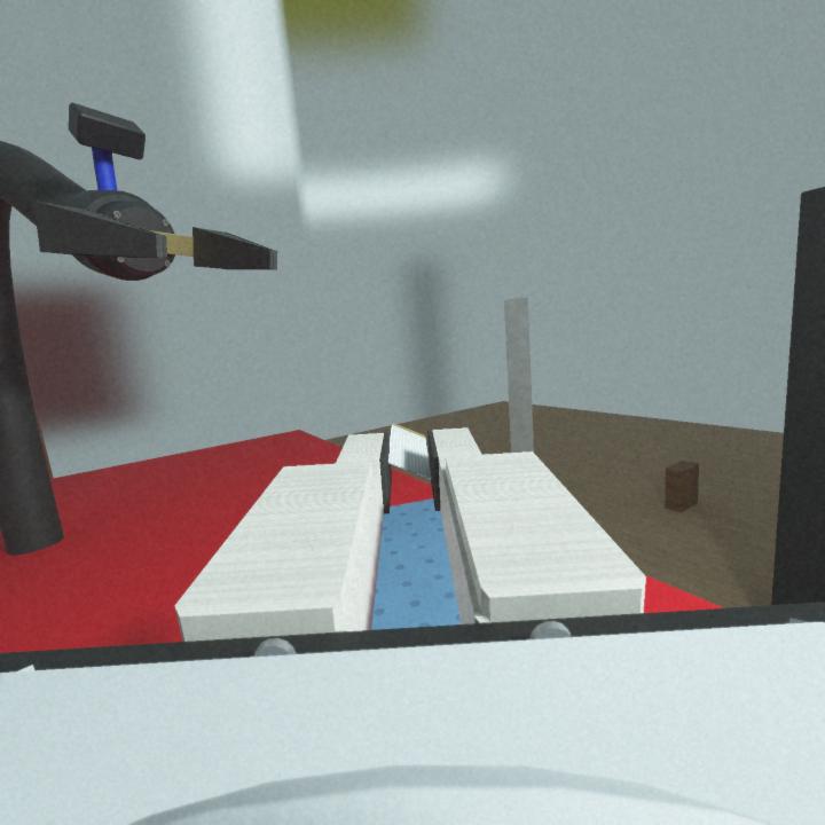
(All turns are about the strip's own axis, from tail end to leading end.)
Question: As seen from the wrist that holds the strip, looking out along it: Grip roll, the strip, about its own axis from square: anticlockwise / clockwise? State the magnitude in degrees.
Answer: clockwise, 26.1 deg
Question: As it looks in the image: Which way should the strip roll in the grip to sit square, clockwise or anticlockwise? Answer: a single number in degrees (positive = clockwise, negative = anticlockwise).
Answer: -26.1
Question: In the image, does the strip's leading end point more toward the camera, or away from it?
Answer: away
